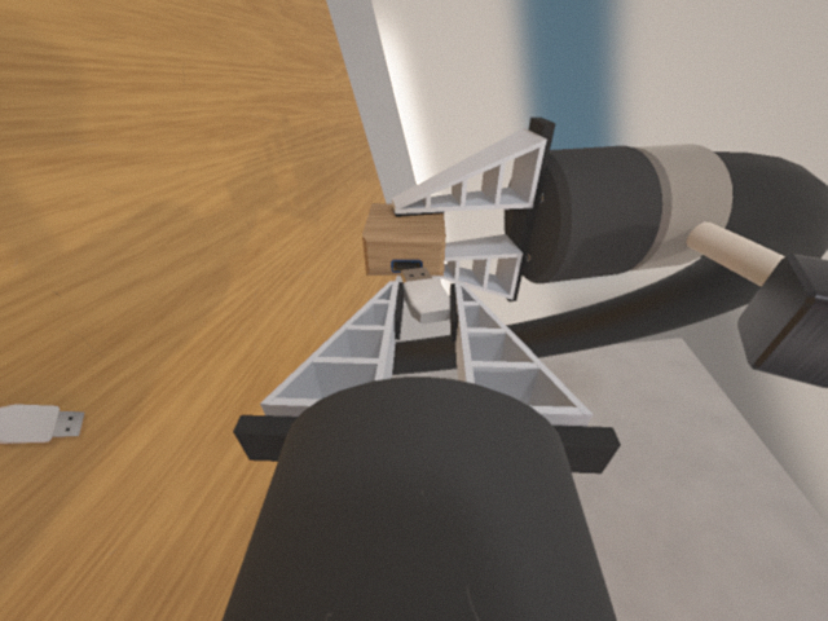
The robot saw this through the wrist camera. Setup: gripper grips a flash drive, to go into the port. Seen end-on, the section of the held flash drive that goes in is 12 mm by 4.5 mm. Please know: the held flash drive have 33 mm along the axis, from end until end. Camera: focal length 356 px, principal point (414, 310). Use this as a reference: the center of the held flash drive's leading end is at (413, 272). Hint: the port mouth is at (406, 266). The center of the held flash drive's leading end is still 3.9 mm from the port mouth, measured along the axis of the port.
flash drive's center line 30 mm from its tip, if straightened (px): (411, 313)
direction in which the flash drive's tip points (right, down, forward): [-0.25, -0.60, 0.76]
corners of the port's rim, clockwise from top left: (393, 261), (420, 261), (420, 271), (393, 271)

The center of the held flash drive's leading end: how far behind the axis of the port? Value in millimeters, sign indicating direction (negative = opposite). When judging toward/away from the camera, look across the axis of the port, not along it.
1
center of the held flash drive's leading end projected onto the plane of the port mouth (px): (414, 268)

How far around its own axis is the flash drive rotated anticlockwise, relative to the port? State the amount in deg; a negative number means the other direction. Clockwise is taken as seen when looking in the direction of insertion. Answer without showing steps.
-1.3

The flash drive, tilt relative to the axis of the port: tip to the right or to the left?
left

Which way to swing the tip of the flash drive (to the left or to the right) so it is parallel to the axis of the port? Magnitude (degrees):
right, 16.3 degrees

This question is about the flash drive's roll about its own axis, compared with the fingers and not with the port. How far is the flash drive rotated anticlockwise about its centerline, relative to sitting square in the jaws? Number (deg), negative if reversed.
-1.2
